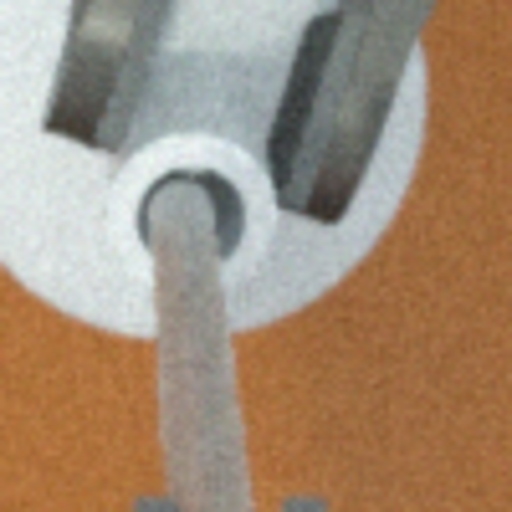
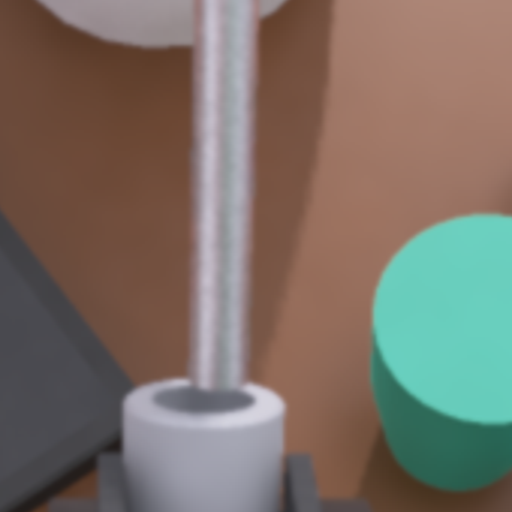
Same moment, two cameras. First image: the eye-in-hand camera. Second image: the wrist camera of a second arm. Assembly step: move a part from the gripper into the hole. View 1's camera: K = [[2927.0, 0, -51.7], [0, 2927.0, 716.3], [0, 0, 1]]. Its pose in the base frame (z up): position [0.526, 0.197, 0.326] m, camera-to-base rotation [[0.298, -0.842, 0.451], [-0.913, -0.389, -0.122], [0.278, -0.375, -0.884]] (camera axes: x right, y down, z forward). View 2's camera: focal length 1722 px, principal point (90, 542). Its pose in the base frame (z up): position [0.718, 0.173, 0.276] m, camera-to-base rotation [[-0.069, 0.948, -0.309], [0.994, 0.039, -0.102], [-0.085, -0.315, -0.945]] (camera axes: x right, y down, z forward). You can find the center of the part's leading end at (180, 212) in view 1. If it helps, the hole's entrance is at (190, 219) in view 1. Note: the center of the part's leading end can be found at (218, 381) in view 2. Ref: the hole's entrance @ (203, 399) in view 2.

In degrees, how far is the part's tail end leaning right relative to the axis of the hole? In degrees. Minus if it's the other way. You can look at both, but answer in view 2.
0

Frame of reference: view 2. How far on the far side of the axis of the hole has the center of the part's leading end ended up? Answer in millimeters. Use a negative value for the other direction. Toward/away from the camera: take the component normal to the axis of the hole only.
-0.6

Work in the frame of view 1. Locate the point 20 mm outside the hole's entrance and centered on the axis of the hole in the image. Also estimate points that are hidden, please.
(196, 294)

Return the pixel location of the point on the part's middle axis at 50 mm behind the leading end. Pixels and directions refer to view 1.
(201, 426)

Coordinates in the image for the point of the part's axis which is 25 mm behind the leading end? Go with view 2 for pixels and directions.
(225, 56)

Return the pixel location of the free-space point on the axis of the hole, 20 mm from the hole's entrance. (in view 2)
(209, 145)

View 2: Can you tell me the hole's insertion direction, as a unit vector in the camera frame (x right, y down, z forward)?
[0.00, 0.93, 0.36]

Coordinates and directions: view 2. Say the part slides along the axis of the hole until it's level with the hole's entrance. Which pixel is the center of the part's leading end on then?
(218, 401)

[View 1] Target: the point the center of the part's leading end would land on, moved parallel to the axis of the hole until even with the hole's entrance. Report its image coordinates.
(180, 206)

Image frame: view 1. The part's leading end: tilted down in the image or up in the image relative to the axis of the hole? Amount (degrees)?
0°

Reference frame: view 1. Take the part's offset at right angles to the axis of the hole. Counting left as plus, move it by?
-0.8 mm

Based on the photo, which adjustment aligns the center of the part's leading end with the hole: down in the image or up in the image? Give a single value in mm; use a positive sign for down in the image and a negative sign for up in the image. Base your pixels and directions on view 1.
1.0

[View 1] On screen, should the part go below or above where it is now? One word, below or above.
below
